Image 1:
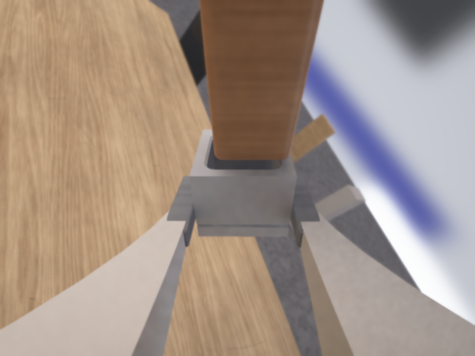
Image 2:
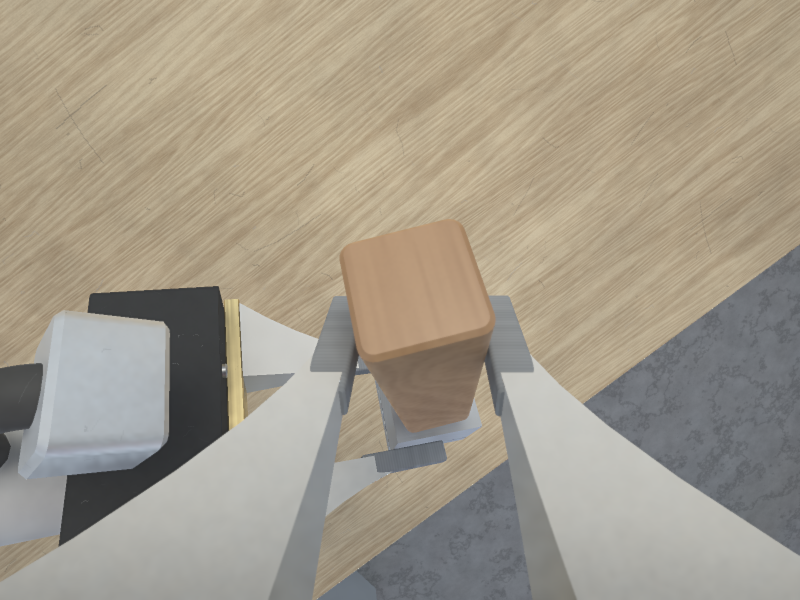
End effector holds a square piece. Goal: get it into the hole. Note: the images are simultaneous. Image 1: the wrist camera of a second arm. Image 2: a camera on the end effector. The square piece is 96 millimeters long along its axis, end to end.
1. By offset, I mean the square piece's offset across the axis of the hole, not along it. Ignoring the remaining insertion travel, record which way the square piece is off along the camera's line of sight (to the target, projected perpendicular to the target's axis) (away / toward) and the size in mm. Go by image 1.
Toward, 1.7 mm
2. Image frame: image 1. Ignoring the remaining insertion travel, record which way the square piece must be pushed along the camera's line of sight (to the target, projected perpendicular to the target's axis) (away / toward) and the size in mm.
Away, 1.7 mm
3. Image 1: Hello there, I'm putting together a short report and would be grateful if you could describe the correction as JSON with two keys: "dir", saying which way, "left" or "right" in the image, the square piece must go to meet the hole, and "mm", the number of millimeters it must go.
{"dir": "left", "mm": 2.8}
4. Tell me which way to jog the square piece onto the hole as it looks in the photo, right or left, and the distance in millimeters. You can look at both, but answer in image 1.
Left, 2.8 millimeters
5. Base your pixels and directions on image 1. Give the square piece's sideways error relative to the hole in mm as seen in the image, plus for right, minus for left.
+2.8 mm
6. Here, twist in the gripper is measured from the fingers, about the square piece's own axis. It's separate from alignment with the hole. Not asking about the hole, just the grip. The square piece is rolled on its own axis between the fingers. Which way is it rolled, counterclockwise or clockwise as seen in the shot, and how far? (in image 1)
Counterclockwise, 13.9°
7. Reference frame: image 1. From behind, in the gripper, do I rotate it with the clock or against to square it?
with
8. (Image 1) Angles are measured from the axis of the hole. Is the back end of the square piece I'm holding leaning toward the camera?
Yes.
